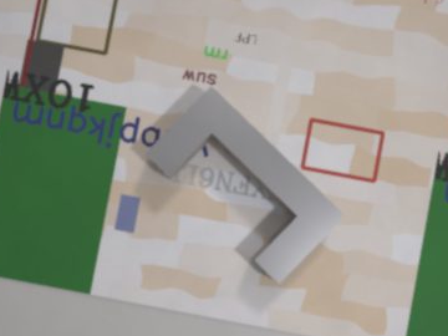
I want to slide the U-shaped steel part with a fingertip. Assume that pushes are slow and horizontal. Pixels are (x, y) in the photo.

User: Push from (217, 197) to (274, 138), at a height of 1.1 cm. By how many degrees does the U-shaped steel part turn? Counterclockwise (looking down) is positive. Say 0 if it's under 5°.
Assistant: -23
